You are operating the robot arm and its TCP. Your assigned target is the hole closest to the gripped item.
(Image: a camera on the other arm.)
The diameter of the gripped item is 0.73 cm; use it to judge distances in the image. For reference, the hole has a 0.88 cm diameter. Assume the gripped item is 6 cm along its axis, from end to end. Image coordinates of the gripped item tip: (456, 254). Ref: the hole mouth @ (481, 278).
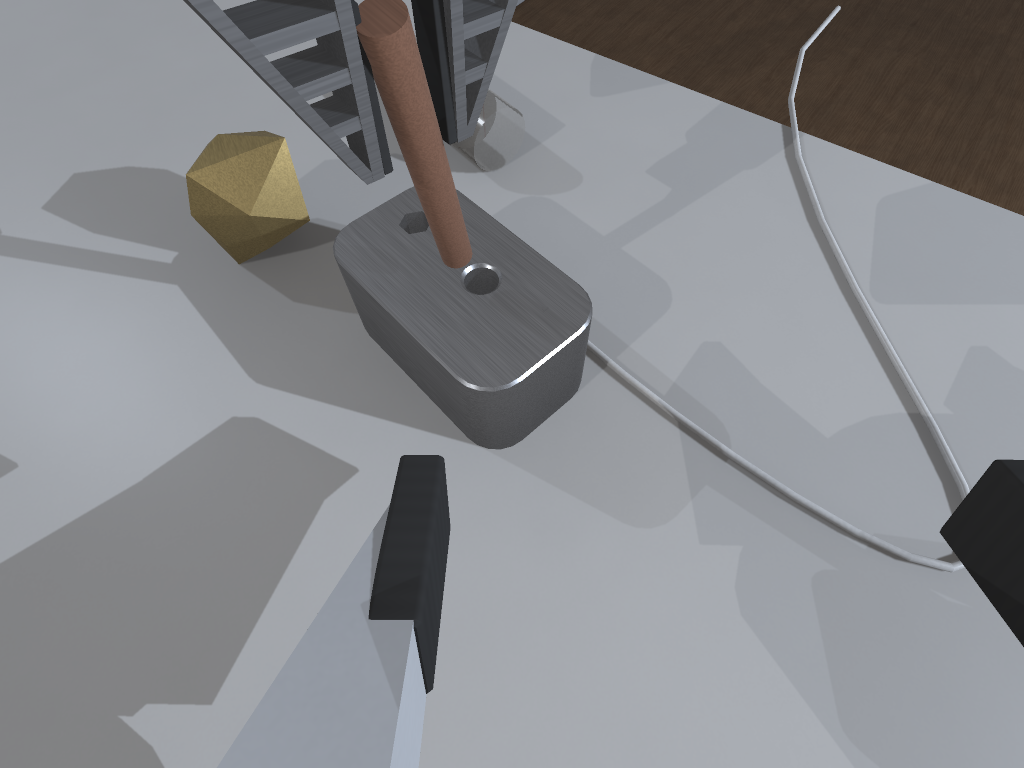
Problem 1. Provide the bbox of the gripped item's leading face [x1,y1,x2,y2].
[441, 240, 472, 268]
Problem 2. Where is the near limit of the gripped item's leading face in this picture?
(458, 268)
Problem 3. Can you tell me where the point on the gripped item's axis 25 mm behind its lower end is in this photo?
(435, 187)
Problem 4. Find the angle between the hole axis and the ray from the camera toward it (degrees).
41.3
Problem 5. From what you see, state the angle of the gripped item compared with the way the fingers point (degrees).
17.4
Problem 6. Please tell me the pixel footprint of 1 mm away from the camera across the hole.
3.1
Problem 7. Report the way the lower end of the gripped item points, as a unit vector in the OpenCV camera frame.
[0.06, 0.30, 0.95]
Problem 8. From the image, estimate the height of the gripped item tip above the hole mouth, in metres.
0.009
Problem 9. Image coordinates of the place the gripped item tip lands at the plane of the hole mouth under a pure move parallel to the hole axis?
(460, 281)
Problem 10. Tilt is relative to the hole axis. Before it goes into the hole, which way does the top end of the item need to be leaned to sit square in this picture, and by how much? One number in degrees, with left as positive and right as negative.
-4.5°
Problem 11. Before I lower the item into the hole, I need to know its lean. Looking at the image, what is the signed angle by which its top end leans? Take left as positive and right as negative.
4.5°
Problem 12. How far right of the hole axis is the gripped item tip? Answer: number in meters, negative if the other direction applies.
-0.005
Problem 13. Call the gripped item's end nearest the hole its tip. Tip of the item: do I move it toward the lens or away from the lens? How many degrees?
Toward the lens, 13.2°
